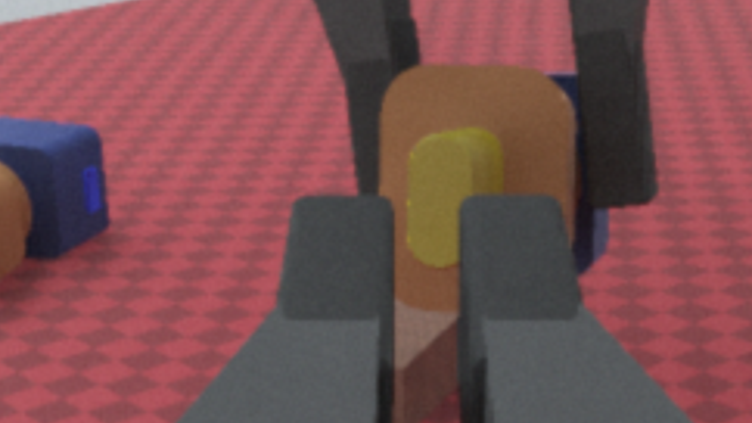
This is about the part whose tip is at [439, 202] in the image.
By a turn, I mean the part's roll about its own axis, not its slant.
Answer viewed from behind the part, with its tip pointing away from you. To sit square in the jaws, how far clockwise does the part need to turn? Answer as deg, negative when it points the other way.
8
